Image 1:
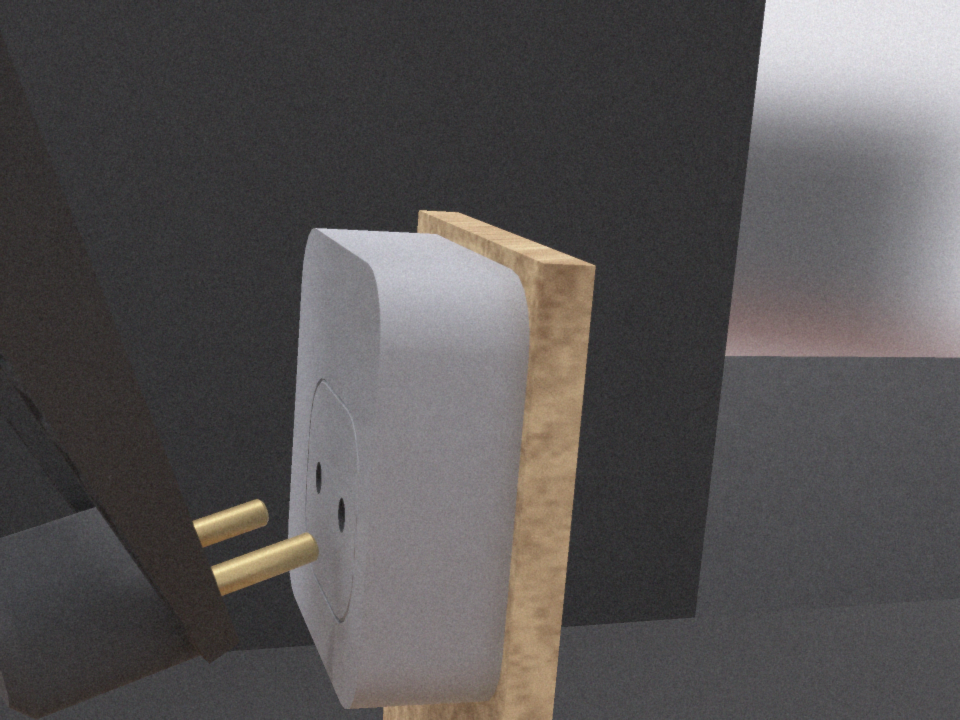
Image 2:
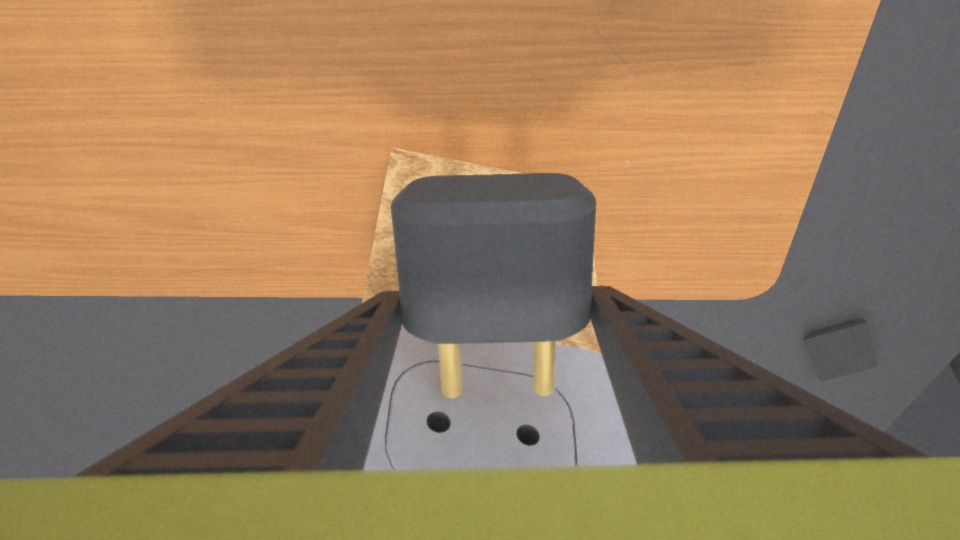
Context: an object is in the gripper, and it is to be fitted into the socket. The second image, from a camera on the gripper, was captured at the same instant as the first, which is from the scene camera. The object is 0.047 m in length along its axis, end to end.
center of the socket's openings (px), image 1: [329, 495]
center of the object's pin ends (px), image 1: [288, 527]
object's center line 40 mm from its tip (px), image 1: [25, 621]
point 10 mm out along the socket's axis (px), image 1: [263, 496]
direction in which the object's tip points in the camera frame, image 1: [0.85, -0.27, 0.46]
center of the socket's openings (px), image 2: [483, 428]
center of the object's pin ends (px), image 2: [498, 391]
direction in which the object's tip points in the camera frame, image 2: [0.03, 0.86, 0.51]
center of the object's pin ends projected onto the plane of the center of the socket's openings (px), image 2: [491, 407]
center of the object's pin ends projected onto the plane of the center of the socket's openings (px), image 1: [325, 527]

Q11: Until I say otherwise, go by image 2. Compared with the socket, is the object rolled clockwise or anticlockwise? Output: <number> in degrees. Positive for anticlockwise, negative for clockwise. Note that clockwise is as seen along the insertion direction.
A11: 0.0

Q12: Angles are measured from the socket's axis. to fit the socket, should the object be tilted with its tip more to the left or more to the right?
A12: left

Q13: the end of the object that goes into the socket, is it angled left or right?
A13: right

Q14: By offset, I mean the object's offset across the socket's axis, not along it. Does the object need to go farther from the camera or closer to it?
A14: Closer to the camera, by 5.7 mm.

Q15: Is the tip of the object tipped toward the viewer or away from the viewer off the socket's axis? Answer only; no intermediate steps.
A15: toward

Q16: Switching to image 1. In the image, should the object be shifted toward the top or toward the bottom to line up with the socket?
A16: Toward the top
